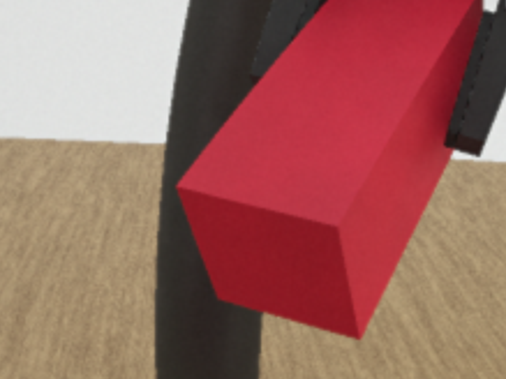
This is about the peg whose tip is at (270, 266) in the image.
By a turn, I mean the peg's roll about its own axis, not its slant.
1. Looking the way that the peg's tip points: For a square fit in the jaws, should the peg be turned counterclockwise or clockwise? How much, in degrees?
counterclockwise, 14°
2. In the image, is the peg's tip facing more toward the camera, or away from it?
toward
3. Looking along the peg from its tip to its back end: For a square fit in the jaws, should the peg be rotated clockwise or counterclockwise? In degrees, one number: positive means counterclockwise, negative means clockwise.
-14
